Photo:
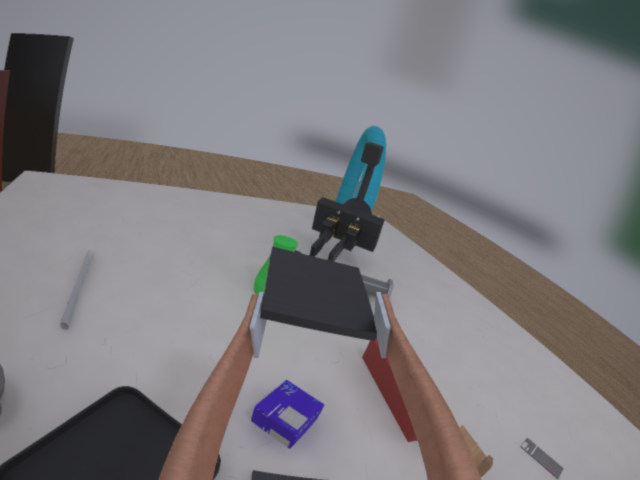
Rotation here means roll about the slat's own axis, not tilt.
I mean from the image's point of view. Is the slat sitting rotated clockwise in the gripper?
Yes
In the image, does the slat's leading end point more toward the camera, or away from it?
Away
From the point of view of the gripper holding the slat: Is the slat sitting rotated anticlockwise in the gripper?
No
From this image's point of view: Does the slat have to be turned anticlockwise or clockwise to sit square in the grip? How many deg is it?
17° anticlockwise
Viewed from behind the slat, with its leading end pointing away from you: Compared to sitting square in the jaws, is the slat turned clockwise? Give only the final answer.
Yes
